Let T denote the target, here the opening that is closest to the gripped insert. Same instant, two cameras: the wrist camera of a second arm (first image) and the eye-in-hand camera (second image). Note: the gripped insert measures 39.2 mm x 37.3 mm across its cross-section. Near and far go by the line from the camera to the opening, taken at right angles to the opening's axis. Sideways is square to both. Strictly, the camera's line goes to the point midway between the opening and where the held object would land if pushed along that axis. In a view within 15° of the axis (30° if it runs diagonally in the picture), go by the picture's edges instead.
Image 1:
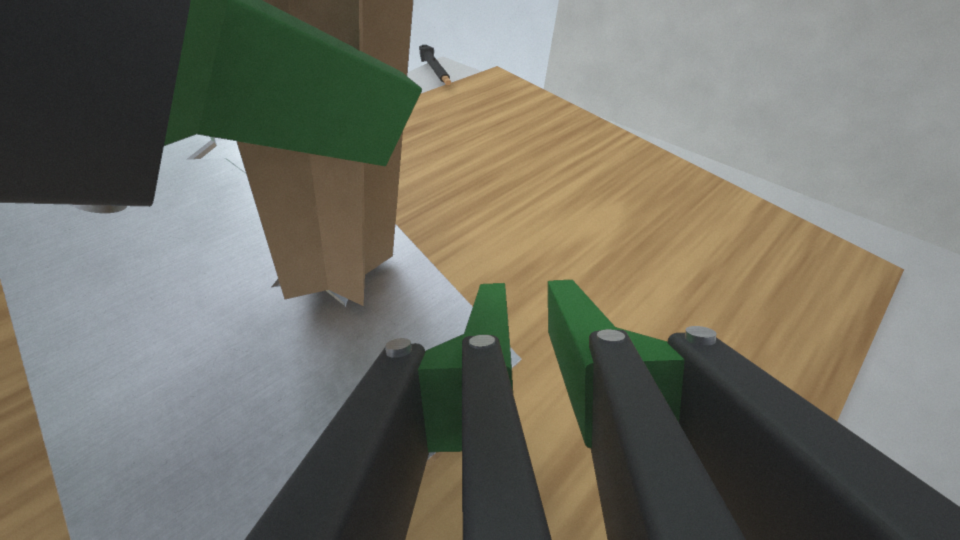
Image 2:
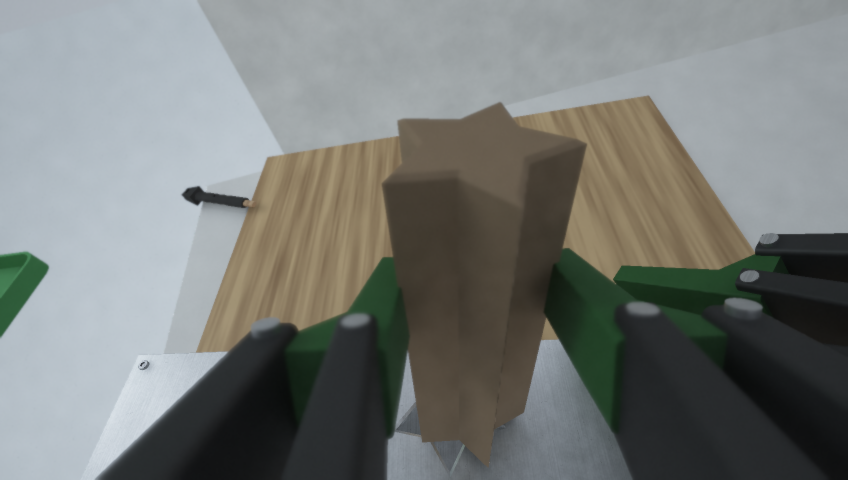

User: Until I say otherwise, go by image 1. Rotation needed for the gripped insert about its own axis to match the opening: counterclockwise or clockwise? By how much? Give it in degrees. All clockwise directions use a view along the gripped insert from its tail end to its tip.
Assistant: 15° clockwise

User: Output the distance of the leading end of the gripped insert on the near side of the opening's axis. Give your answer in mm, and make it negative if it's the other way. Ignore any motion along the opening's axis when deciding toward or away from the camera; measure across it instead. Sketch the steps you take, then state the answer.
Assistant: Image 1: tip at [334, 265], opening at [332, 255]
Image 2: tip at [468, 411], opening at [447, 409]
Let g be the gap along the axis, d the offset away from image 1's camera, and s the offset to the right in image 1
s ≈ -0.3 mm
In image 1 it looks -3.8 mm out along the axis: 0.63 g + 0.78 d = -3.8
In image 2 it looks 7.8 mm across the axis (right is positive): -0.95 d + 0.3 s = 7.8
Solving: g = 4.3 mm, d = -8.3 mm
Final answer: +8.3

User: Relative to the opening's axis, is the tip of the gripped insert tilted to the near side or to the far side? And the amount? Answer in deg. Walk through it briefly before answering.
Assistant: If it were straight, the gripped insert would be seen about 37° from end-on
It's seen about 39° from end-on
Its tail end leans 39 - 37 = 2° to the far side, so its tip points to the near side
Final answer: 2° to the near side
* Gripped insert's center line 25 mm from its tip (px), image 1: [329, 214]
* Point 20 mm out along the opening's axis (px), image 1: [318, 219]
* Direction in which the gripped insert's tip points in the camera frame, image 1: [-0.23, 0.62, 0.75]
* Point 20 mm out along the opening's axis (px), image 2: [445, 392]
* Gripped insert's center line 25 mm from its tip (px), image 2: [469, 378]
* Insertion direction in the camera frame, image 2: [0.08, 0.63, 0.77]
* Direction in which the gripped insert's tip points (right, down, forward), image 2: [0.06, 0.74, 0.67]
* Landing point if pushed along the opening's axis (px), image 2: [468, 415]
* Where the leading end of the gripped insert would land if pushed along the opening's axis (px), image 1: [337, 272]

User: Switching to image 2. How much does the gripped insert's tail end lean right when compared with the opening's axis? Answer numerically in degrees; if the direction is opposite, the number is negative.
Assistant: +1

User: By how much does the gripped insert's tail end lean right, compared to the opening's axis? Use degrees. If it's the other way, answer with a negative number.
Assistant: +1
